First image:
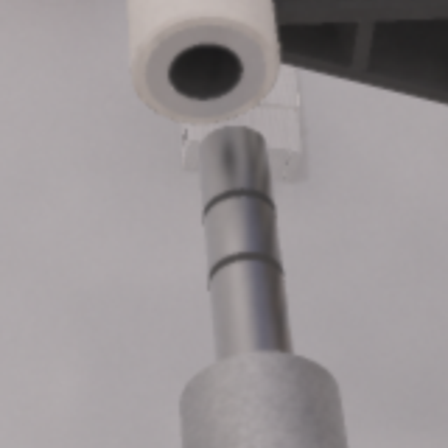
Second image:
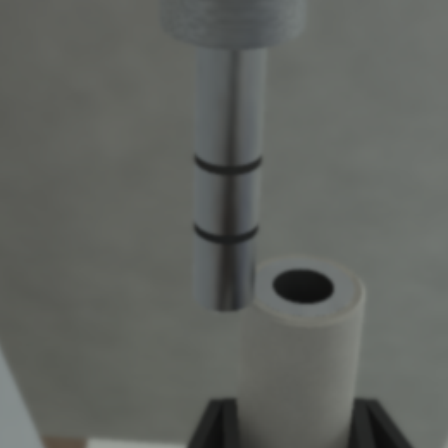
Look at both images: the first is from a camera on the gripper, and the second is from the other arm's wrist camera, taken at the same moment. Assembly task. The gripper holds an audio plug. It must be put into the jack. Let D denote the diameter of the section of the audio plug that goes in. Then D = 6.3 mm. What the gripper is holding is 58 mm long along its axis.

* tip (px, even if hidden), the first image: x=231, y=144
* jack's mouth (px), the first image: x=205, y=72
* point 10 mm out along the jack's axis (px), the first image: x=212, y=150
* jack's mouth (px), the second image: x=303, y=286
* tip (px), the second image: x=223, y=301
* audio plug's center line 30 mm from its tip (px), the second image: x=232, y=22
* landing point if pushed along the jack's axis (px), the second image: x=223, y=302
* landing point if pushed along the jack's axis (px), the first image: x=231, y=142

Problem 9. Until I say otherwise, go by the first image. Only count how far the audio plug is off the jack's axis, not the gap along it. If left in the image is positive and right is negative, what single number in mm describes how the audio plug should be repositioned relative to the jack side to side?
+1.7 mm

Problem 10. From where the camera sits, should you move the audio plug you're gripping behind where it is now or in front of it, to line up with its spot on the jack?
In front

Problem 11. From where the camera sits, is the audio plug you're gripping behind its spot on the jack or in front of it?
Behind
